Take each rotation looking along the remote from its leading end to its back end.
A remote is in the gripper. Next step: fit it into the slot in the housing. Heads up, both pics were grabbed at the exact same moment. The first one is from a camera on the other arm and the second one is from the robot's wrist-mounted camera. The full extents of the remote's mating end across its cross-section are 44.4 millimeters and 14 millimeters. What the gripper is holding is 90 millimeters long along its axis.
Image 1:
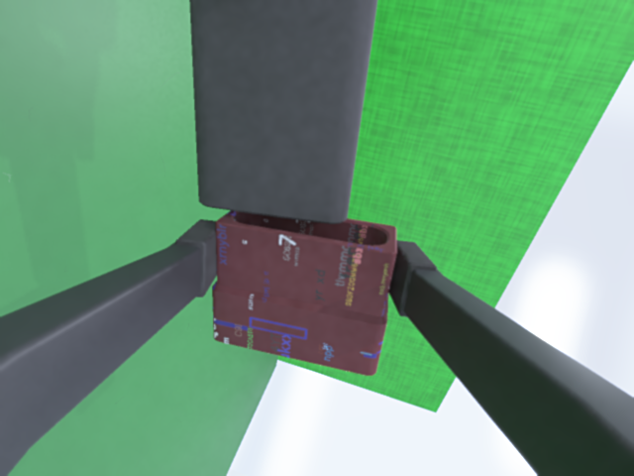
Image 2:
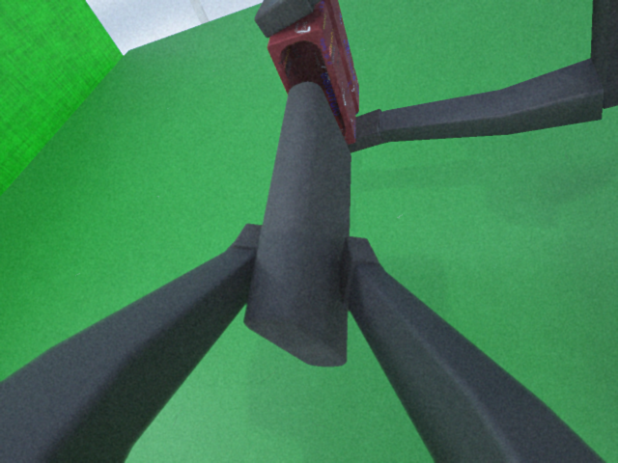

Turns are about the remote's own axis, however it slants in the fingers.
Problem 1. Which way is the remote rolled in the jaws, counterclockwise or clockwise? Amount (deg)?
30 degrees clockwise
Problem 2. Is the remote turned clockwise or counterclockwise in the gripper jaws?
Clockwise
